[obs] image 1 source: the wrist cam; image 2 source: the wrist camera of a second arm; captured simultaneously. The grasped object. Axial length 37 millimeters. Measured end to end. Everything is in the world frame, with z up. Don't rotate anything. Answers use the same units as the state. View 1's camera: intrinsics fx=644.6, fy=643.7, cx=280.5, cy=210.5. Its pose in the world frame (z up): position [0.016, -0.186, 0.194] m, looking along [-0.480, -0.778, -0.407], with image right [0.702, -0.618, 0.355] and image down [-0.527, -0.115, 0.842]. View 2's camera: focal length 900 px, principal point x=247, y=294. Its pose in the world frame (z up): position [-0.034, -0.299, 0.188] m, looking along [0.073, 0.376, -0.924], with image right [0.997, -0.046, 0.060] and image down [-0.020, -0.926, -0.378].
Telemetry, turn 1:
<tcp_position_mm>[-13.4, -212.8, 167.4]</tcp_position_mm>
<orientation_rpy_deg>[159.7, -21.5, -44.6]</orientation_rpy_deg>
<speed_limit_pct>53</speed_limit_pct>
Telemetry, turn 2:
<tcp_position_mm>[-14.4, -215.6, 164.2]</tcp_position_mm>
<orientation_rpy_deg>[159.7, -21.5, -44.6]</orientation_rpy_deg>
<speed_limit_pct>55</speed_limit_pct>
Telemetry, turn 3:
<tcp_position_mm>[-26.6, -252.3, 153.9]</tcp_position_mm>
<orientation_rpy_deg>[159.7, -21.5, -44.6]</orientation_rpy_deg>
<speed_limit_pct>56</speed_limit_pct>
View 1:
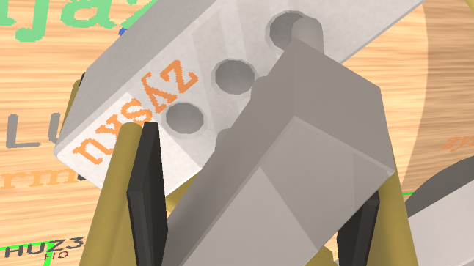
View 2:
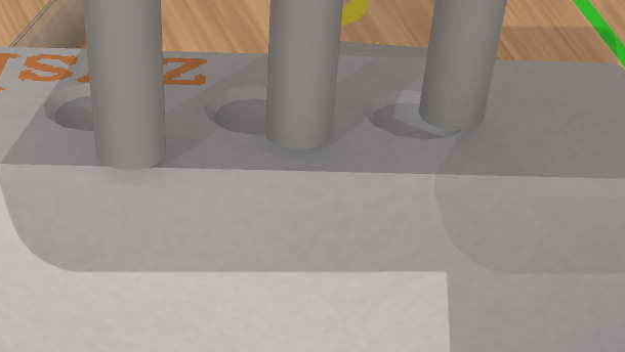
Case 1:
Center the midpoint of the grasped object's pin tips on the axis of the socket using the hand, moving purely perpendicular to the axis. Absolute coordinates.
[-29.2, -248.3, 151.7]
